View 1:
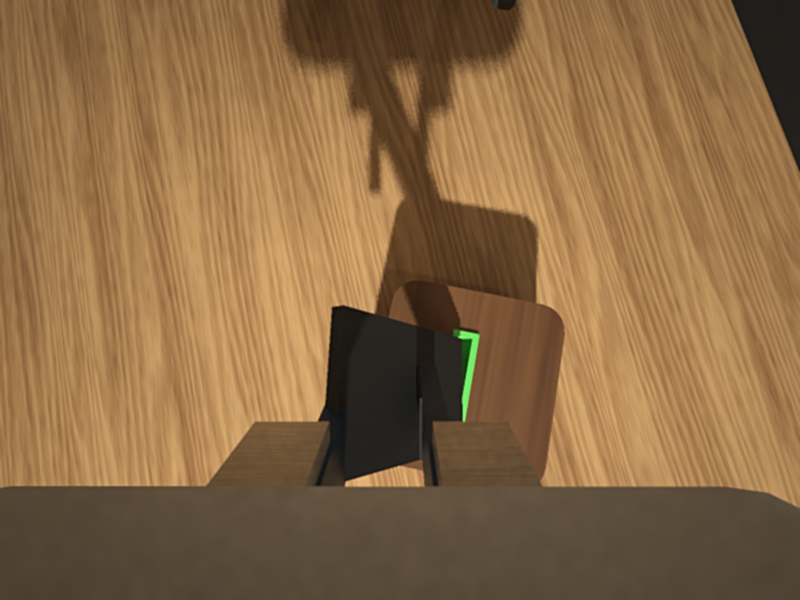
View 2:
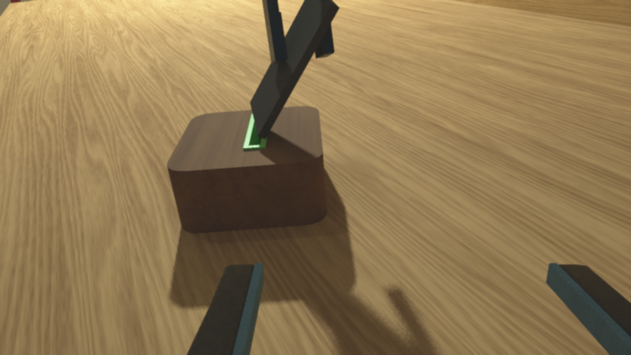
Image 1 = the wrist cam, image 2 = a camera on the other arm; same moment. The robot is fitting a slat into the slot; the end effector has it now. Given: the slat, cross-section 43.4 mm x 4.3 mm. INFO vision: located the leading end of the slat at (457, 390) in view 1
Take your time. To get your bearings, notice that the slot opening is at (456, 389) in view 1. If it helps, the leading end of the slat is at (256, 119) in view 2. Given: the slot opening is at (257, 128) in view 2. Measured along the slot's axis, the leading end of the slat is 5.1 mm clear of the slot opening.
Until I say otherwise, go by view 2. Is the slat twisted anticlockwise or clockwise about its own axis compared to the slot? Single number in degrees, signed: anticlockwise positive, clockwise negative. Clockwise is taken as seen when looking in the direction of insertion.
11
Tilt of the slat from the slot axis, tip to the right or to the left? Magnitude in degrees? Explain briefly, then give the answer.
Tip at (256, 119)
50 mm back along its center line: (301, 38)
If it were straight, that would be at (244, 26)
The difference has a component of 55.1 px to the right
At about 1.98 px/mm, that's 55.1 / 1.98 = 27.8 mm
Its back end leans asin(27.8 / 50) = 34° that way, so its tip points to the left
Answer: Left, 34°
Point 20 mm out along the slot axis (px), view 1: (464, 395)
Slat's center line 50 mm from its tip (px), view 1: (387, 390)
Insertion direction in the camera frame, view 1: [0.00, 0.13, 0.99]
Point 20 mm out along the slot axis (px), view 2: (252, 93)
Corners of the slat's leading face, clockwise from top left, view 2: (249, 102), (256, 105), (265, 139), (257, 136)
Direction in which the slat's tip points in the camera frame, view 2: [-0.50, 0.78, 0.37]
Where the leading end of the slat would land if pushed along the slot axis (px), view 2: (258, 128)
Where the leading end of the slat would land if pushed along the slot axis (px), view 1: (456, 389)
